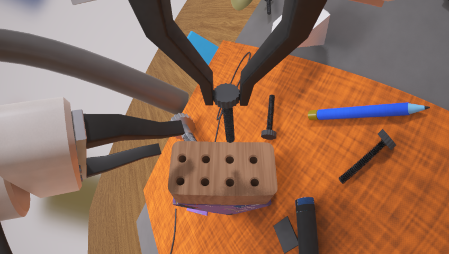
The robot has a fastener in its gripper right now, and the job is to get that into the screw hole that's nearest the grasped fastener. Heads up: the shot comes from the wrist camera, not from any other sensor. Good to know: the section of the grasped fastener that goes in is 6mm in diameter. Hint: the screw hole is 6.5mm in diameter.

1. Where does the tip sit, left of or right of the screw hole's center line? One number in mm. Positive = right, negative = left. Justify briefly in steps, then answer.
Tip at [230, 139], screw hole at [229, 159]
Gap along the axis ≈ 32.4 mm
Pushed straight in, it lands at [228, 159]
Its miss has a component of 1.4 px left
Scale that way ≈ 1.26 px/mm
Offset = 1.4 / 1.26 = 1.1 mm
=> -1.1
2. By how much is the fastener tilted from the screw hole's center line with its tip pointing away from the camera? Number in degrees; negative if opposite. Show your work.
Tip at [230, 139]
30 mm back along its center line: [227, 110]
If it were straight, that would be at [232, 113]
The difference has a component of 2.8 px farther from the camera
At about 1.43 px/mm, that's 2.8 / 1.43 = 2.0 mm
Its rear end leans asin(2.0 / 30) = 4° that way, so its tip points closer to the camera
=> -4
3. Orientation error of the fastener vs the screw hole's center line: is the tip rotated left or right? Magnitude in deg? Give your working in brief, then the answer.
Tip at [230, 139]
30 mm back along its center line: [227, 110]
If it were straight, that would be at [232, 113]
The difference has a component of 5.4 px left
At about 1.76 px/mm, that's 5.4 / 1.76 = 3.1 mm
Its rear end leans asin(3.1 / 30) = 6° that way, so its tip points right
=> 6° right
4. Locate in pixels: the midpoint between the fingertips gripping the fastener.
[226, 98]
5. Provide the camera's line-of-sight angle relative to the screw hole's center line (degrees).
24
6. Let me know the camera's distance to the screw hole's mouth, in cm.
18.8 cm
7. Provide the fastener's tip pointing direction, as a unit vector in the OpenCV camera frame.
[0.06, 0.60, 0.80]
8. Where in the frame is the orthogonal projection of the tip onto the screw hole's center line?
[232, 139]
